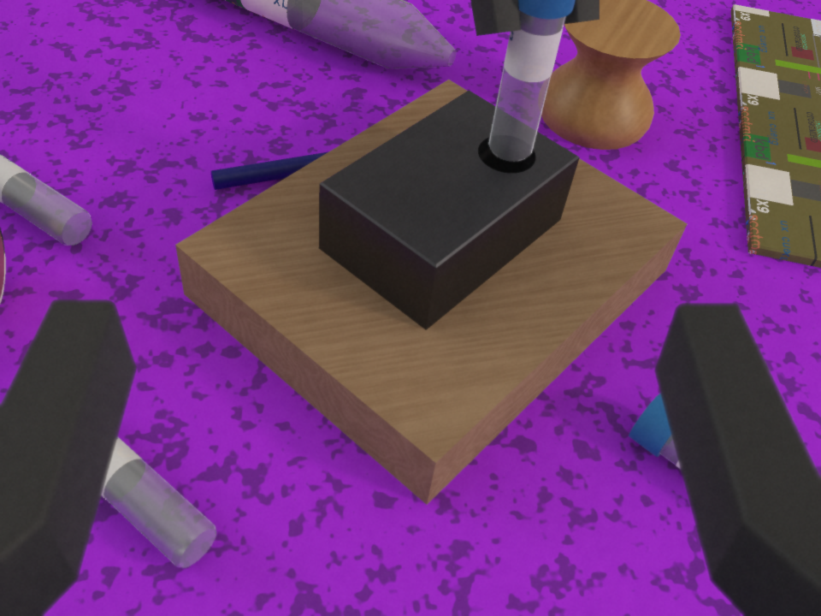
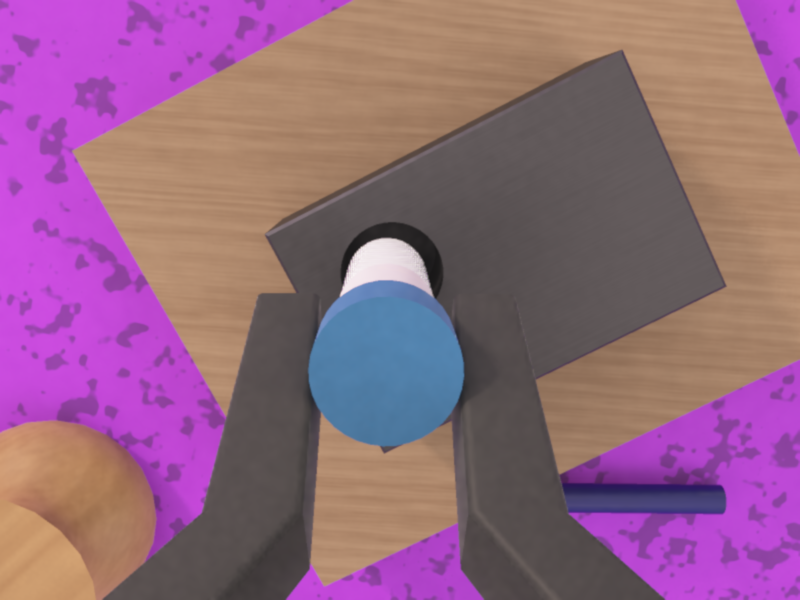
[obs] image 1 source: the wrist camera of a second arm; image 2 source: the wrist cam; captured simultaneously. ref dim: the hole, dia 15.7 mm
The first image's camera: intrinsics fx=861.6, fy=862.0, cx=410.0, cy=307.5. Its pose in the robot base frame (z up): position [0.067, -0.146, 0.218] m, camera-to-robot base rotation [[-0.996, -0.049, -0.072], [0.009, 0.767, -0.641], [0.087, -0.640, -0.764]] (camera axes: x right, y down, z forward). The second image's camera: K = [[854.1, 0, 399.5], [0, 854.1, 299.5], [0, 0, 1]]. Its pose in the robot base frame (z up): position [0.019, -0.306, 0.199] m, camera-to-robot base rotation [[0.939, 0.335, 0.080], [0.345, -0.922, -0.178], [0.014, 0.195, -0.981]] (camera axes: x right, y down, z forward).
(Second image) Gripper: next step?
It's lined up and straight, so push it straight in.
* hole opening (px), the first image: (506,153)
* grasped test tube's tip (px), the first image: (510,148)
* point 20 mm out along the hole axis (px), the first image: (520,91)
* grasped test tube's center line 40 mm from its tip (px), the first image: (540,13)
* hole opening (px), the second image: (392,273)
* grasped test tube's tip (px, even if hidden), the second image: (386,276)
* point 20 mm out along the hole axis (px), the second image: (392,299)
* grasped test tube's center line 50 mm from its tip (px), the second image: (386,368)
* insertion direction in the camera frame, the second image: [-0.01, -0.19, 0.98]
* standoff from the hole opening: 2 mm
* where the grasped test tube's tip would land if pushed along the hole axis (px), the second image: (386,274)
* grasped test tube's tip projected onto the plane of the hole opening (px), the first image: (509,152)
